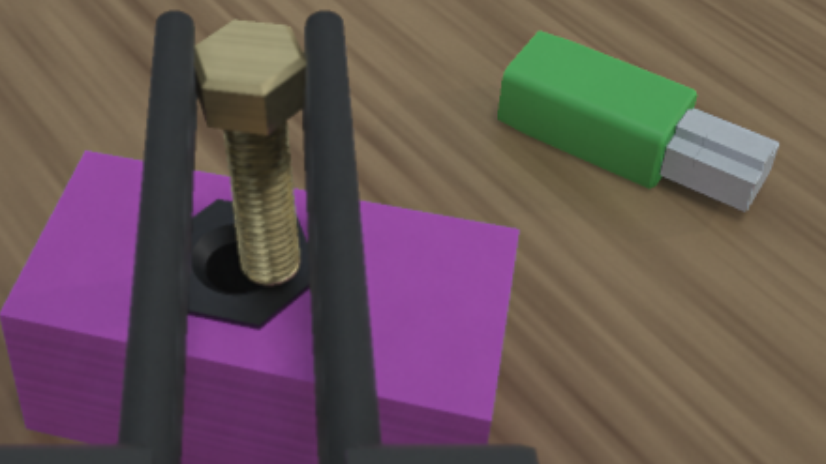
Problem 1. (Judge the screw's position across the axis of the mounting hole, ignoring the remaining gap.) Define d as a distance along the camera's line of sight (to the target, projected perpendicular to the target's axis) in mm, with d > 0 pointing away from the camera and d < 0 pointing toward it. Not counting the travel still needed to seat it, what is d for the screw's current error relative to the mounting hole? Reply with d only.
-3
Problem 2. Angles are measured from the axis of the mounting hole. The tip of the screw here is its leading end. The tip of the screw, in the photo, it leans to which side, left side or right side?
right
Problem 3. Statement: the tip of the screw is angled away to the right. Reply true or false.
true
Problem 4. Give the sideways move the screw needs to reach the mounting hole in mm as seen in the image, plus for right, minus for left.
-4 mm
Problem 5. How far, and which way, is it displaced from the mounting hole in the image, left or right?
4 mm right
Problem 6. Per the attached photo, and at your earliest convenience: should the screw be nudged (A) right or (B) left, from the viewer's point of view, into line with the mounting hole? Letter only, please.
B
